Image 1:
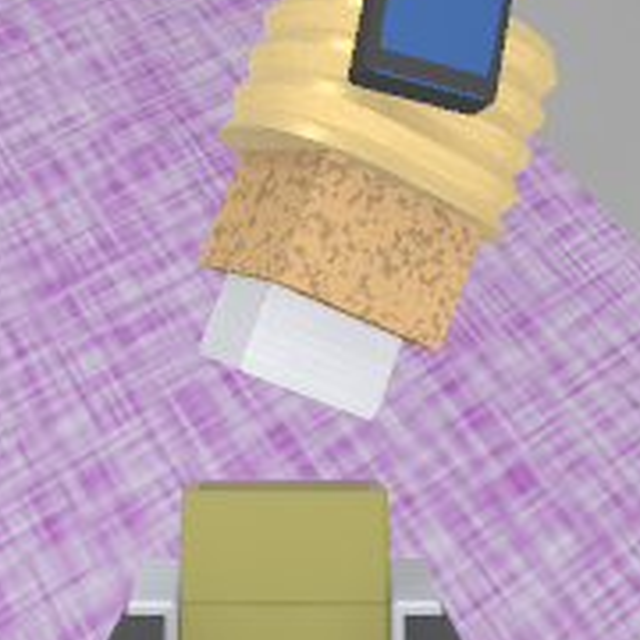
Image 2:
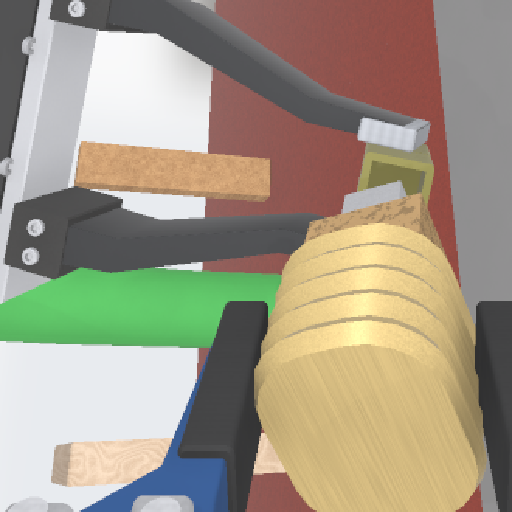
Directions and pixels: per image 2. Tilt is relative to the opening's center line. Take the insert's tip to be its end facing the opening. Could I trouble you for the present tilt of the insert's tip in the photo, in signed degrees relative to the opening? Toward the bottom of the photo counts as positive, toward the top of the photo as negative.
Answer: -20°

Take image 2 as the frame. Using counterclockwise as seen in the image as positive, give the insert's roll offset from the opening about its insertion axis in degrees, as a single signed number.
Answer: 31

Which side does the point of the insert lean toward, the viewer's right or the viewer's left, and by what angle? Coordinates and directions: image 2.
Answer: The viewer's right, 4°

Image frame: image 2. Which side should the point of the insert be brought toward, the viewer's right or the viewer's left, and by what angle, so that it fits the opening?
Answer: The viewer's left, 4°

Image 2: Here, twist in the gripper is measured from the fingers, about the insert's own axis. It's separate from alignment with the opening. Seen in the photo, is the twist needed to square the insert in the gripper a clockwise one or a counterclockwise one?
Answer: It's a clockwise twist.

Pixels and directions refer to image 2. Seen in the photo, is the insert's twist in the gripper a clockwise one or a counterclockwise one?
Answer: It's a counterclockwise twist.

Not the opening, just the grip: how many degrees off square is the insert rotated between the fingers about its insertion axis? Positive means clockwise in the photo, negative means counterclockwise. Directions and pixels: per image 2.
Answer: -20°
